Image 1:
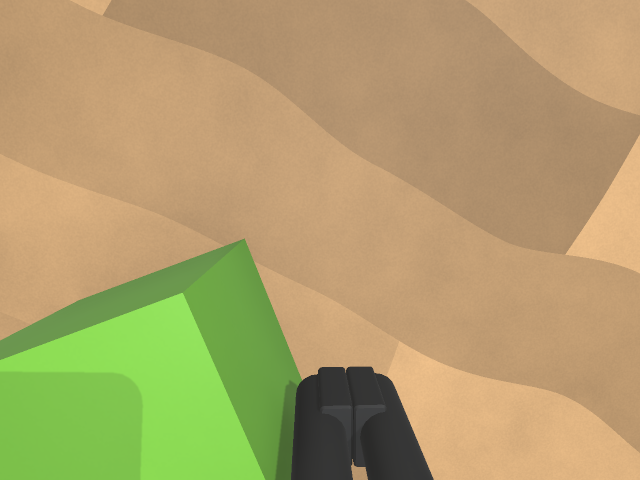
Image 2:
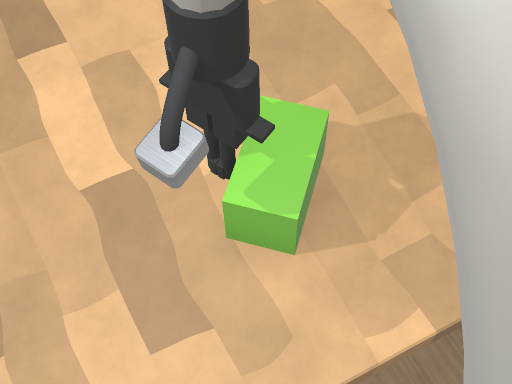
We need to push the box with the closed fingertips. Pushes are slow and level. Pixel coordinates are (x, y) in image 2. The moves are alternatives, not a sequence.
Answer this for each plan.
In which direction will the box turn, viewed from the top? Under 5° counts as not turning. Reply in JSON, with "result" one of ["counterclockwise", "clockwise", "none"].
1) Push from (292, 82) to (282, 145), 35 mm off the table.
{"result": "none"}
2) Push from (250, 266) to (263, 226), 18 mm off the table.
{"result": "none"}
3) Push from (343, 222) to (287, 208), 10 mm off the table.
{"result": "clockwise"}
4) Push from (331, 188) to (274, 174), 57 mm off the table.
{"result": "clockwise"}
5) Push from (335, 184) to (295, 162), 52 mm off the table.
{"result": "counterclockwise"}
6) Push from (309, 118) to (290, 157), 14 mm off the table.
{"result": "none"}
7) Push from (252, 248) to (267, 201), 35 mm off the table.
{"result": "none"}
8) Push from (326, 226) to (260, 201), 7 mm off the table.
{"result": "clockwise"}
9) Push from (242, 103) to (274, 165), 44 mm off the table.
{"result": "clockwise"}
